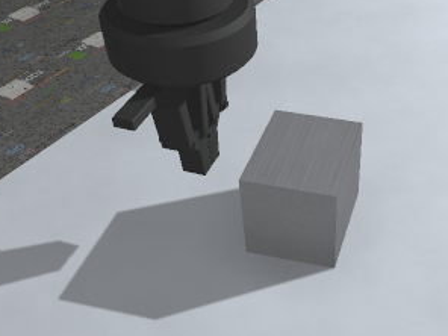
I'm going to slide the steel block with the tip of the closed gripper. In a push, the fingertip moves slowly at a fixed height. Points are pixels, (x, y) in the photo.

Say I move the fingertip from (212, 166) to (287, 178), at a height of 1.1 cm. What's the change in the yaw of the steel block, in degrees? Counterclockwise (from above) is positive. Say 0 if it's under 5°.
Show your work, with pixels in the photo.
In the photo, it goes mostly right.
The center of mass is at (304, 187). Projected to the push's height, it's at (304, 209).
The push's line passes above the center of mass.
Pushing right, above the center of mass, turns it clockwise.
Answer: -8
